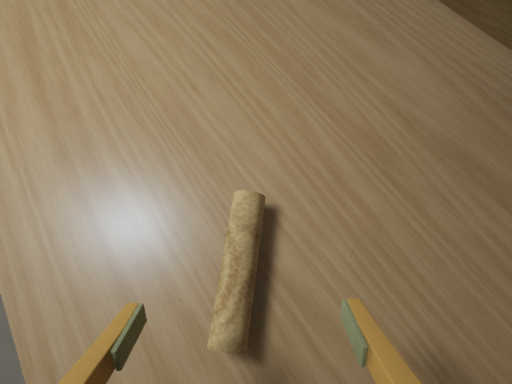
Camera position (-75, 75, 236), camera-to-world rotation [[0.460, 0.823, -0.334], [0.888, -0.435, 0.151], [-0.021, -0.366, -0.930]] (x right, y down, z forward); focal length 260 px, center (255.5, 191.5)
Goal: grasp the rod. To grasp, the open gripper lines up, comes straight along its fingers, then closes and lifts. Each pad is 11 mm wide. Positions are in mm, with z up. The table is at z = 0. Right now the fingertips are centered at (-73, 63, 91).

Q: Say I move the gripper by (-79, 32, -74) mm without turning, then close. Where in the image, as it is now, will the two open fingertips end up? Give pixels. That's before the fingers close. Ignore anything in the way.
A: (185, 203) and (296, 200)

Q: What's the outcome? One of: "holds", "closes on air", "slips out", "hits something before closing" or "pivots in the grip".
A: holds
